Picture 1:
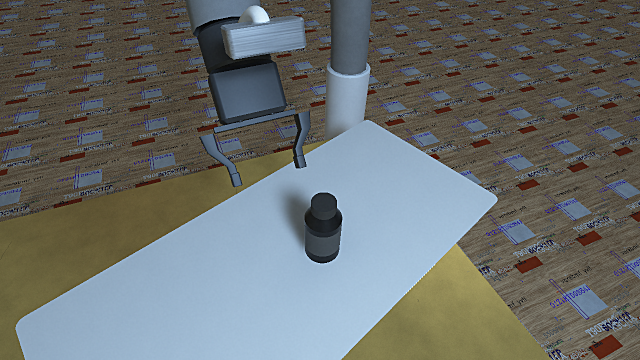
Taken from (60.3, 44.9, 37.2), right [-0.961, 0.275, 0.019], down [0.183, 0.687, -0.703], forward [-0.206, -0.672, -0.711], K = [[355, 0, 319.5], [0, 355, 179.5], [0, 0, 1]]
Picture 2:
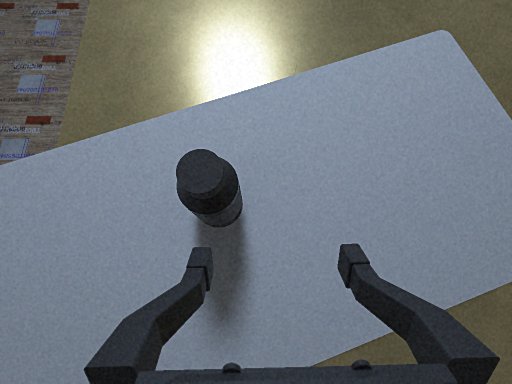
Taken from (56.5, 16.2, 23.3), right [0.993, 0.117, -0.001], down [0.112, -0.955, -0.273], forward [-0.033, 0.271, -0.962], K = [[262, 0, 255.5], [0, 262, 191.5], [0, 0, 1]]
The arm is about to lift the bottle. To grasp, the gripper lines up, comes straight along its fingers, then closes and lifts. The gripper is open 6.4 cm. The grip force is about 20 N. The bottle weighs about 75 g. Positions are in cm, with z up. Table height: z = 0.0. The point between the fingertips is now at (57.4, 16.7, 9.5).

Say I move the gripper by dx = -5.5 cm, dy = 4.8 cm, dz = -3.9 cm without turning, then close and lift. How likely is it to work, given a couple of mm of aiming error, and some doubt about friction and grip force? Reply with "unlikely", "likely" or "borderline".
likely

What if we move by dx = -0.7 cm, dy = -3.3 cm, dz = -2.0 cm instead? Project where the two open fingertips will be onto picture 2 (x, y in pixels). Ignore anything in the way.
(196, 319) and (312, 317)

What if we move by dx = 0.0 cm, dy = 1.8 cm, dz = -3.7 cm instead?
(225, 233) and (322, 231)

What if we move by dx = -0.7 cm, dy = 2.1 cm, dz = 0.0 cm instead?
(205, 217) and (326, 214)

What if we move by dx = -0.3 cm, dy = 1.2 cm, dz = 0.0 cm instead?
(210, 234) and (333, 231)

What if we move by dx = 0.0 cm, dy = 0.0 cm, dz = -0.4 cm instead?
(213, 259) and (336, 256)

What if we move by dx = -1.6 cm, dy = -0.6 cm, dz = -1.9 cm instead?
(188, 267) and (300, 264)

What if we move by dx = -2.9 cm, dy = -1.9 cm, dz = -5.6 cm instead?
(179, 284) and (271, 281)
